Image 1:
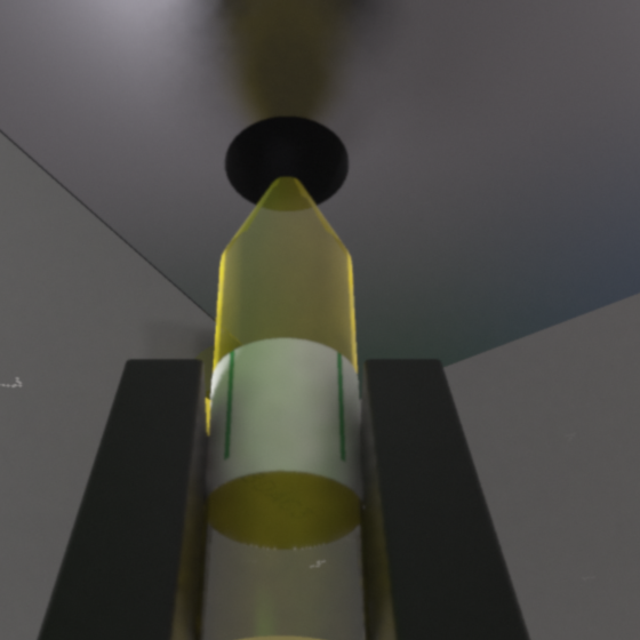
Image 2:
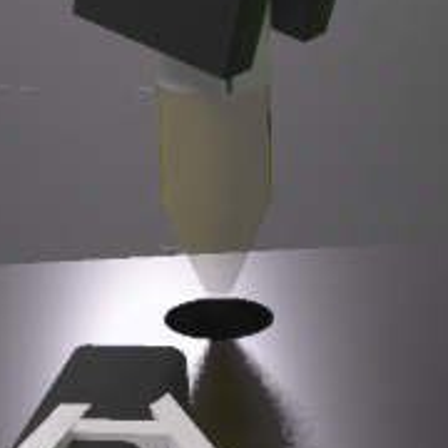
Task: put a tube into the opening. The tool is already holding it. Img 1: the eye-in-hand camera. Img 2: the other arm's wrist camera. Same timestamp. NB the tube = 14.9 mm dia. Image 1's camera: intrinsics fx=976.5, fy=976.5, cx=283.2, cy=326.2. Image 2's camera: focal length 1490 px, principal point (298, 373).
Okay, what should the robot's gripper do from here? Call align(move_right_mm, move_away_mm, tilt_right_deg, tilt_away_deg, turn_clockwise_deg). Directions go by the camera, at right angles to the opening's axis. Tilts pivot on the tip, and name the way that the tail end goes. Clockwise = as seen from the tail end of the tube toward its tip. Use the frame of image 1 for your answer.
align(0.0, 0.0, 0, 0, 0)
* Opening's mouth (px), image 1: (286, 166)
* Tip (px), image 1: (286, 188)
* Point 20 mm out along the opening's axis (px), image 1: (286, 284)
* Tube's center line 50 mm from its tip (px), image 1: (283, 568)
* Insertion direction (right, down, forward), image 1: [0.00, -0.77, 0.64]
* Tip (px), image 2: (218, 290)
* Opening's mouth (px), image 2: (218, 317)
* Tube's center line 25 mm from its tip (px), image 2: (214, 114)
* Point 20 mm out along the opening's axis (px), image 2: (215, 181)
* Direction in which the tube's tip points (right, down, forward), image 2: [0.00, 0.91, 0.42]
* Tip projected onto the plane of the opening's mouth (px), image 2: (219, 317)
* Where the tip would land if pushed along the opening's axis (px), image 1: (286, 165)
